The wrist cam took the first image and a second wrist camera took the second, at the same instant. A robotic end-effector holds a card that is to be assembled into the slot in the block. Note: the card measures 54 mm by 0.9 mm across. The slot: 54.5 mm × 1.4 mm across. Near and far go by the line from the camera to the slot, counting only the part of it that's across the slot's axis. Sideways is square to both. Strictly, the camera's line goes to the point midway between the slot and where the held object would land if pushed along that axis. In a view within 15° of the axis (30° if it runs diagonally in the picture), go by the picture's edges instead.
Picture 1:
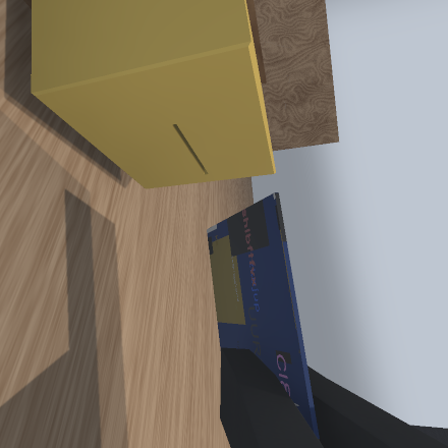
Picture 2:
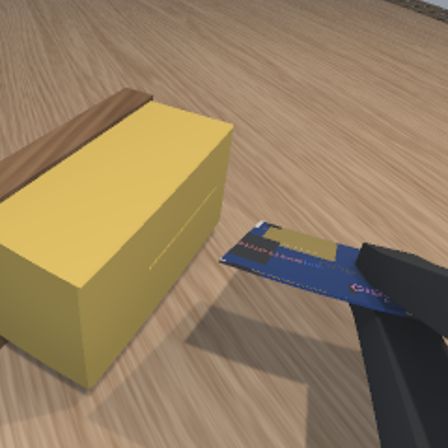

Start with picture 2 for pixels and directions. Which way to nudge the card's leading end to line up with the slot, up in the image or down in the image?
Down
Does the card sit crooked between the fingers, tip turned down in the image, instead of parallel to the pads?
Yes
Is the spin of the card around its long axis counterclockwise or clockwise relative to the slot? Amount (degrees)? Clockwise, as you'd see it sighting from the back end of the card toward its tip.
Clockwise, 25 deg
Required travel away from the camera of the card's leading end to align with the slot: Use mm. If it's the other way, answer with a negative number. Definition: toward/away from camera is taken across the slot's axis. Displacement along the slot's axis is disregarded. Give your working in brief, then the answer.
Picture 2: tip at (242, 237), slot at (187, 222)
Picture 1: tip at (235, 214), slot at (192, 153)
Let g be the gap along the axis, d the offset away from picture 2's camera, and s the offset downward in picture 2
s ≈ -1.4 mm
In picture 2 it looks 17.8 mm out along the axis: 0.96 g + 0.29 d = 17.8
In picture 1 it looks 9.6 mm across the axis (right is positive): -0.54 d - 0.84 s = 9.6
Solving: g = 23.3 mm, d = -15.6 mm
Final answer: +15.6
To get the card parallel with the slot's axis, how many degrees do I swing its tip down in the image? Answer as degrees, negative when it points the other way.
-1
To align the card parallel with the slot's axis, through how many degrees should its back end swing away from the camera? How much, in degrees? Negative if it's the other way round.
-1
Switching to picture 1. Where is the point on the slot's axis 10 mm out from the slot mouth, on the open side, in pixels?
(195, 182)
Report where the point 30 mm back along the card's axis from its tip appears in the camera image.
(251, 327)
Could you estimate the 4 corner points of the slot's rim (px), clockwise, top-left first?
(172, 126), (177, 125), (208, 173), (204, 173)
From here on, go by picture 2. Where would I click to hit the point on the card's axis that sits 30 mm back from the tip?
(335, 265)
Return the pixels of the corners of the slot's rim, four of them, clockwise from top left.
(216, 185), (215, 188), (150, 268), (150, 265)
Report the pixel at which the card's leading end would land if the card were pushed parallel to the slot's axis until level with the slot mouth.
(175, 214)
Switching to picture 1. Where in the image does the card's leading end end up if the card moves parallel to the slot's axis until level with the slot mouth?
(225, 136)
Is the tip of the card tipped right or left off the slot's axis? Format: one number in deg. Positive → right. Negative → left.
0
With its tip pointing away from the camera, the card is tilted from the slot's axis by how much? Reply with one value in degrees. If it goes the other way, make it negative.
-1
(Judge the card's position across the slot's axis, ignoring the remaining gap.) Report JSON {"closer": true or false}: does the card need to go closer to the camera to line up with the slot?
{"closer": false}
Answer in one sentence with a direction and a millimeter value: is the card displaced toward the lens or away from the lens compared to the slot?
It is displaced 12.0 mm toward the lens.
